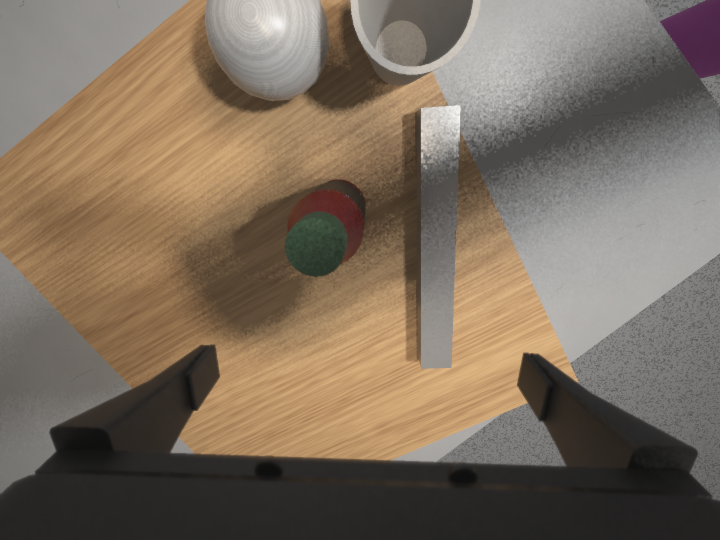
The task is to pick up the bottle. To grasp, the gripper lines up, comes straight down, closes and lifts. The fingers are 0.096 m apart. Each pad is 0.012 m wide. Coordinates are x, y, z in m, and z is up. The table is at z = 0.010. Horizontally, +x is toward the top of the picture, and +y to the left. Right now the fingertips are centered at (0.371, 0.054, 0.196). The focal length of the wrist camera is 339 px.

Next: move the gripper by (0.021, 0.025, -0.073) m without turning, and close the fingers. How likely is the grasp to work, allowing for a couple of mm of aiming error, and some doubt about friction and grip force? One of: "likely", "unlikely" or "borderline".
likely

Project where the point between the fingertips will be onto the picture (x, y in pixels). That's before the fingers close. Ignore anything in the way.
(319, 241)

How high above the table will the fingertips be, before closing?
0.113 m

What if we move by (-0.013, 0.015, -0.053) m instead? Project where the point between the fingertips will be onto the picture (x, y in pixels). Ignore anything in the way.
(337, 322)

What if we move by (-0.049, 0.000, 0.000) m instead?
(366, 479)

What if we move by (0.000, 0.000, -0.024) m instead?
(366, 327)

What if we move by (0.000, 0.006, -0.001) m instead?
(349, 363)

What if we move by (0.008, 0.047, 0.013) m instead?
(199, 364)

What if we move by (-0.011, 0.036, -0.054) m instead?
(294, 316)

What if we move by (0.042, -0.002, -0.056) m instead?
(374, 205)

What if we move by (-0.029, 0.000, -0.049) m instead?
(367, 355)
